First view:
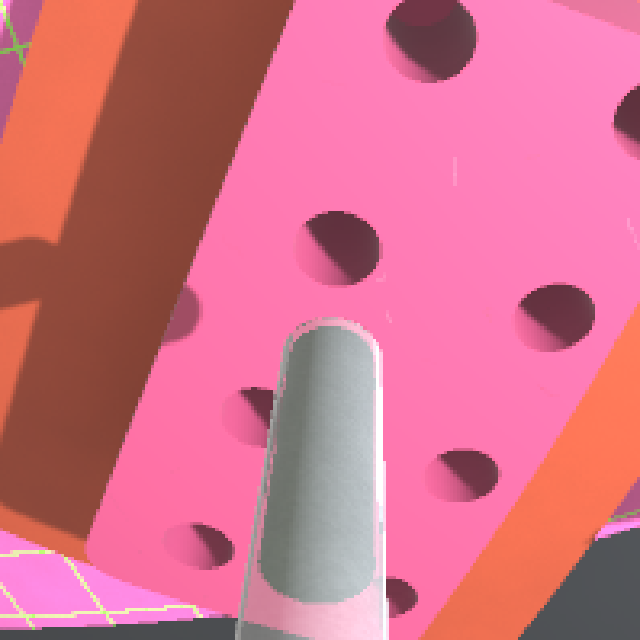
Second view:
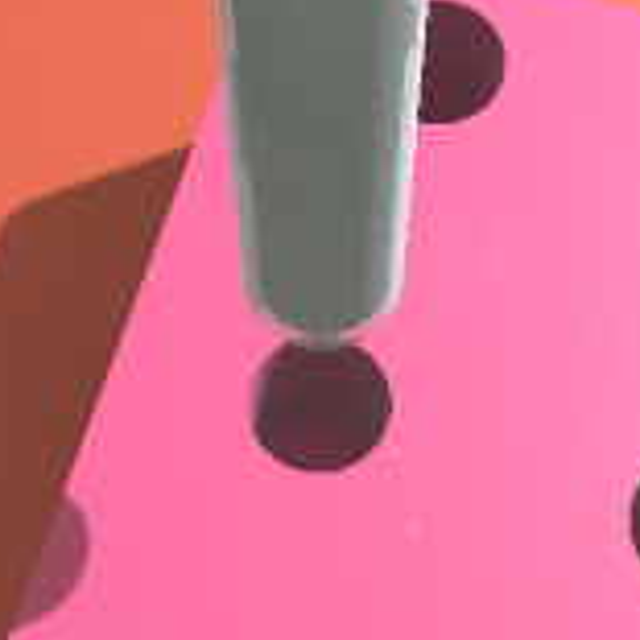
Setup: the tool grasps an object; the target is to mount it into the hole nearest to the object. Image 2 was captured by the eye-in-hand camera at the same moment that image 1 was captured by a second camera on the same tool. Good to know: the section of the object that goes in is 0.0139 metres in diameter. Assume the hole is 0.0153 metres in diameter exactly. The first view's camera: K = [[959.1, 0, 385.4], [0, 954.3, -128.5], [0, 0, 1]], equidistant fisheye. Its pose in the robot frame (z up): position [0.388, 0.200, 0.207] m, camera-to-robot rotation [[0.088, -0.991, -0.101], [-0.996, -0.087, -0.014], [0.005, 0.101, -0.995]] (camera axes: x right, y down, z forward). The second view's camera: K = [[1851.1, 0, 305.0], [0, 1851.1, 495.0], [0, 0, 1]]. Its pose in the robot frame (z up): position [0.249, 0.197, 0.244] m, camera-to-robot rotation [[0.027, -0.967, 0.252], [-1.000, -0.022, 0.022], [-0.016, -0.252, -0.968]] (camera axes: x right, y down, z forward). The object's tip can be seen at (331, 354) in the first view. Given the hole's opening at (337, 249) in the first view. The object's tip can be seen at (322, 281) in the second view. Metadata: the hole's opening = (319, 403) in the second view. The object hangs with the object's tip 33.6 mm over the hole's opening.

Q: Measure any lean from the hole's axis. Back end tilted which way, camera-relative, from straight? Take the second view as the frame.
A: Away from the camera.
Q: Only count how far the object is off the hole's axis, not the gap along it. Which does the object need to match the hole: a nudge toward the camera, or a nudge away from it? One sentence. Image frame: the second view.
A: It needs a nudge toward the camera.
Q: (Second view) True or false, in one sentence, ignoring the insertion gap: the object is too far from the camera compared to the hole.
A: True, it is too far from the camera.
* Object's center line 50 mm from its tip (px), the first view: (314, 602)
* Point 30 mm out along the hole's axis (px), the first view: (328, 344)
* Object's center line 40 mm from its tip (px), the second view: (321, 30)
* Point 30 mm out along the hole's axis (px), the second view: (316, 303)
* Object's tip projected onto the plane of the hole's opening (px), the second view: (324, 397)
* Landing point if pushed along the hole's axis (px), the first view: (340, 246)
